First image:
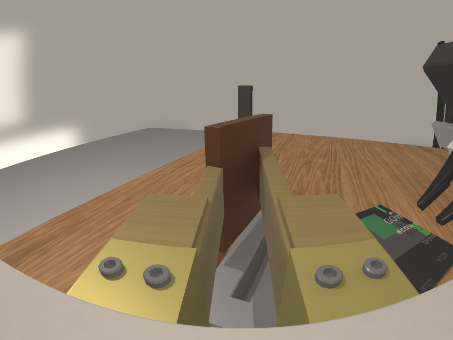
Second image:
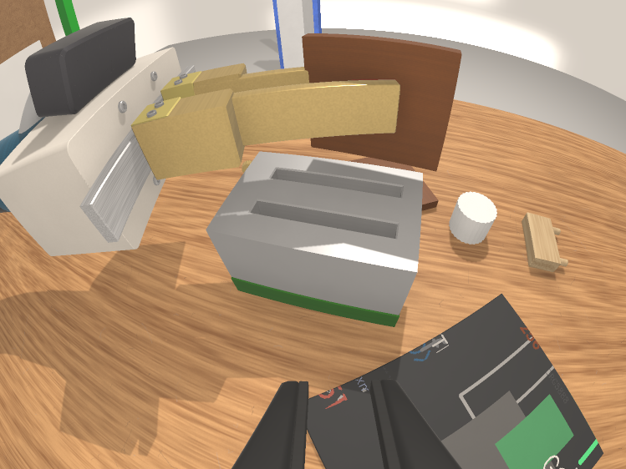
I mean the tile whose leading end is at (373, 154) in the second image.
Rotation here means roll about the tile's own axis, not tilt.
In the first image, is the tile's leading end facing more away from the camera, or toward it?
Away
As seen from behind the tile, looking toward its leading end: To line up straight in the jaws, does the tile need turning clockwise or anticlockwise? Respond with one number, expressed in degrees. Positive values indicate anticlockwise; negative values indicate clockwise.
25
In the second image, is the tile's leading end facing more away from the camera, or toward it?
Away
